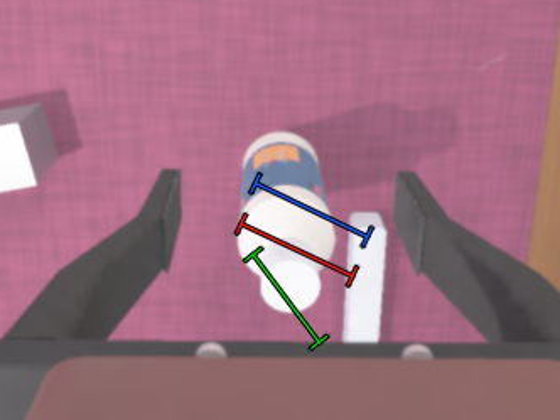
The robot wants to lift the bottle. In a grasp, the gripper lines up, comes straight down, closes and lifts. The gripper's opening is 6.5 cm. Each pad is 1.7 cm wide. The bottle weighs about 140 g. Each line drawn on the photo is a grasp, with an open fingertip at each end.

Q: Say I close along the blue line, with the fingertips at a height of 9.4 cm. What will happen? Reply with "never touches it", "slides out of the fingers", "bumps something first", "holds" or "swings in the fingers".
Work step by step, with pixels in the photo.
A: Open fingertips: (255, 183) and (367, 236)
Way in: clear.
Between the pads: nothing. They close 0.4 cm to the side of it.
Answer: never touches it
